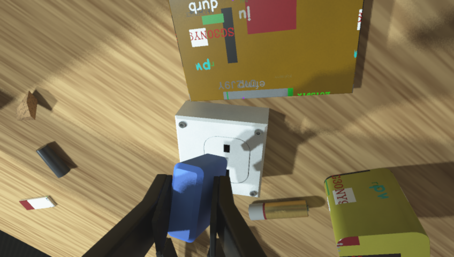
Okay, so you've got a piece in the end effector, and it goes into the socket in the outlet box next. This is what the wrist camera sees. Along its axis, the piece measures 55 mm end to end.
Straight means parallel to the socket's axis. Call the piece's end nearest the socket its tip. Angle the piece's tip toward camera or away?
toward

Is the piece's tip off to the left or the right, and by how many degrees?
The right, 15.9°

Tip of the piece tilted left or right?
Right

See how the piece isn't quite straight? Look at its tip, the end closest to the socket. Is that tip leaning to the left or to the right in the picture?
Right
